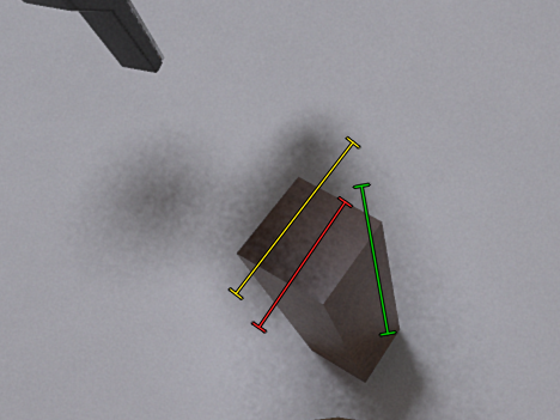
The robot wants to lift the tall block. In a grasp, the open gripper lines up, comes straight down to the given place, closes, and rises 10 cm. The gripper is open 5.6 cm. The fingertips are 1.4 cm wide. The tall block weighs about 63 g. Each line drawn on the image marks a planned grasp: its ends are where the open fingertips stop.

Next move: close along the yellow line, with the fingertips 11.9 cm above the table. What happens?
The fingers miss it, and close on air.
